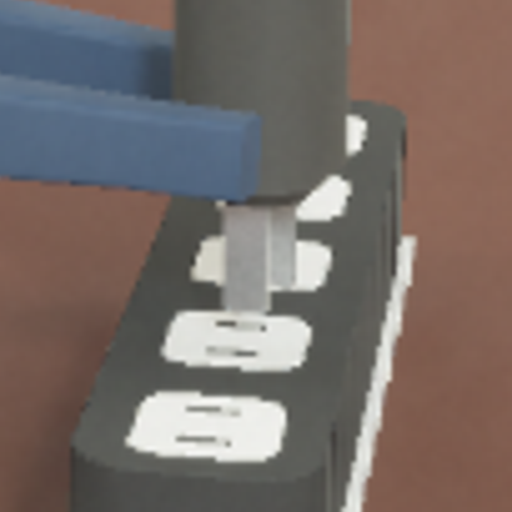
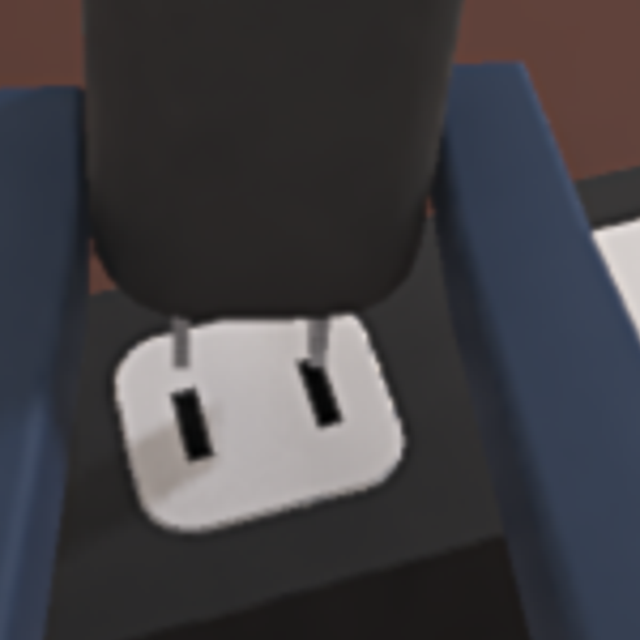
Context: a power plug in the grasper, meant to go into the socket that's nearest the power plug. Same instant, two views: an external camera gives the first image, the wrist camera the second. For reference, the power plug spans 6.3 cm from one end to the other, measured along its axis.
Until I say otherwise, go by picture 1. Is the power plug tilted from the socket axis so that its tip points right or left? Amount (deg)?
right, 2°

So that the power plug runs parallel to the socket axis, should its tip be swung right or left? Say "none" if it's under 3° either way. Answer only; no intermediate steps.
none
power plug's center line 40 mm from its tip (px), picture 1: (262, 38)
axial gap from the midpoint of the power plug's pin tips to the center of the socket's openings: 6.5 mm
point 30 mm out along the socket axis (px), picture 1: (245, 144)

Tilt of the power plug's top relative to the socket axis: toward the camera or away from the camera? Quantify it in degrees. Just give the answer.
toward, 2°

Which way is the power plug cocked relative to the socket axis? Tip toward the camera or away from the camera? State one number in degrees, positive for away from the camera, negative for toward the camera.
2
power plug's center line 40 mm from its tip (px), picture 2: (266, 55)
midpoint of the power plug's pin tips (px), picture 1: (259, 298)
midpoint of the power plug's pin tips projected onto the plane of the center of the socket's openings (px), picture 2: (248, 379)

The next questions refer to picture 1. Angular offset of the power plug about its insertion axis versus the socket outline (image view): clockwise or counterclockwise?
clockwise
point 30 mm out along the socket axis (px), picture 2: (255, 209)
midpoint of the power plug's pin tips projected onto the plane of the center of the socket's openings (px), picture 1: (257, 340)
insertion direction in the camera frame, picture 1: [0.00, 0.96, 0.27]
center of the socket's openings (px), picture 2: (256, 407)
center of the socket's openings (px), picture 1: (236, 338)
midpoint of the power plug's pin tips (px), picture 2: (248, 340)

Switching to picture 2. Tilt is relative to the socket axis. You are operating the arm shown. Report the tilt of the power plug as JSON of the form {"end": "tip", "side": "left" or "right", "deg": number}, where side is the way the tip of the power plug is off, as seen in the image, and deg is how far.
{"end": "tip", "side": "left", "deg": 2}

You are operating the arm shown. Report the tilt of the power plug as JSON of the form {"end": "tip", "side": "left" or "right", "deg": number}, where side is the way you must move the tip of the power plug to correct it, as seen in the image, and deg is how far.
{"end": "tip", "side": "right", "deg": 2}
